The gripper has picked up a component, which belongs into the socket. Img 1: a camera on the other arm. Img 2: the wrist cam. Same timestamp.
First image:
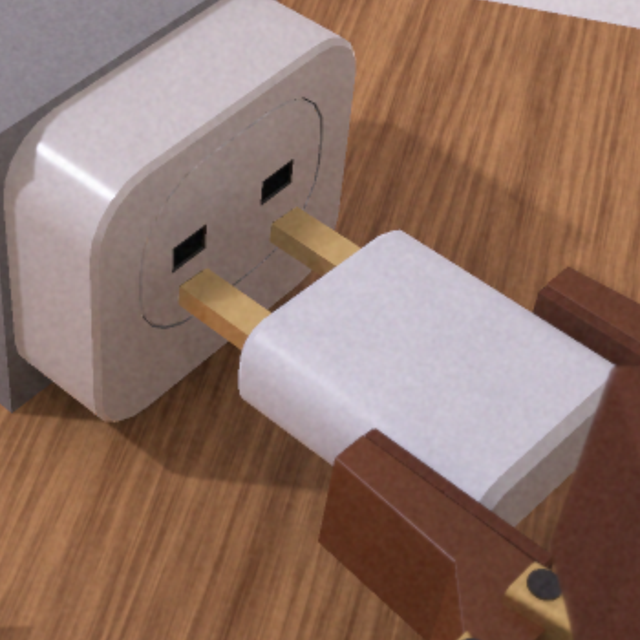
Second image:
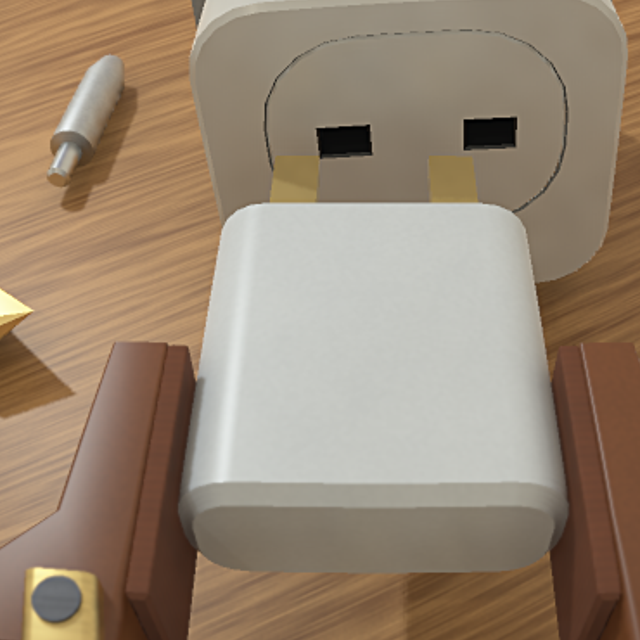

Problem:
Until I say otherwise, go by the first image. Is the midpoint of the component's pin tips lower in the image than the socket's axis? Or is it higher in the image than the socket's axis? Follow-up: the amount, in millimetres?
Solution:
Lower, 5.0 mm

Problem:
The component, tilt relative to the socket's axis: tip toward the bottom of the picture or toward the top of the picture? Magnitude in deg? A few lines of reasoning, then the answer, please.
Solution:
Tip at (236, 252)
50 mm back along its center line: (487, 425)
If it were straight, that would be at (490, 421)
The difference has a component of 4.3 px toward the bottom of the picture
At about 6.79 px/mm, that's 4.3 / 6.79 = 0.6 mm
Its tail end leans asin(0.6 / 50) = 1° that way, so its tip points toward the top of the picture
So: Up, 1°

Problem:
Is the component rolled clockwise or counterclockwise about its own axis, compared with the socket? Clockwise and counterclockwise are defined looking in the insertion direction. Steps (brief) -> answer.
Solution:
Across its tip, its midline runs from (176, 293) to (293, 214)
Matched to the socket, that would run from (176, 298) to (294, 210)
So it's rolled about 4° clockwise
So: Clockwise

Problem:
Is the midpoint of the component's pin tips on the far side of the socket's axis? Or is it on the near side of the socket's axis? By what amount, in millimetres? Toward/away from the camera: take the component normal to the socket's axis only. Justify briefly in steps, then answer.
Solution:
The first image: tip at (236, 252), socket at (234, 214)
The second image: tip at (374, 164), socket at (417, 137)
Let g be the gap along the axis, d the offset away from the first image's camera, and s the offset downward in the first image
s ≈ 5.0 mm
In the first image it looks 3.8 mm out along the axis: 0.89 g + 0.45 d = 3.8
In the second image it looks -6.6 mm across the axis (right is positive): 0.59 d - 0.81 s = -6.6
Solving: g = 6.5 mm, d = -4.3 mm
So: Near side, 4.3 mm

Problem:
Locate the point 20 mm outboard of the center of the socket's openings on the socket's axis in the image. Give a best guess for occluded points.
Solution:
(327, 275)

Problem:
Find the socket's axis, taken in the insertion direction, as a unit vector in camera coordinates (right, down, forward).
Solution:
[-0.70, -0.49, 0.51]

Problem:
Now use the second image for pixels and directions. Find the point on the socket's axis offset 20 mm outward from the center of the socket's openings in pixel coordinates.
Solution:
(424, 225)

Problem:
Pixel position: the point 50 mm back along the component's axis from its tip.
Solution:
(373, 449)

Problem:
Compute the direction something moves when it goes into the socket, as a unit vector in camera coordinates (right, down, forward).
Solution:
[-0.02, -0.69, 0.72]

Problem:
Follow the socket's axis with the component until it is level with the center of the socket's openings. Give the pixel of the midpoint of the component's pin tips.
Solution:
(373, 138)

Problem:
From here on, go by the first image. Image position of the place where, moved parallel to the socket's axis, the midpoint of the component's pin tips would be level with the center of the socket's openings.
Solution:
(207, 233)

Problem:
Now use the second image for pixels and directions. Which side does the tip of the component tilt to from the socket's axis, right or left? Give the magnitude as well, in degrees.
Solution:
Right, 1°
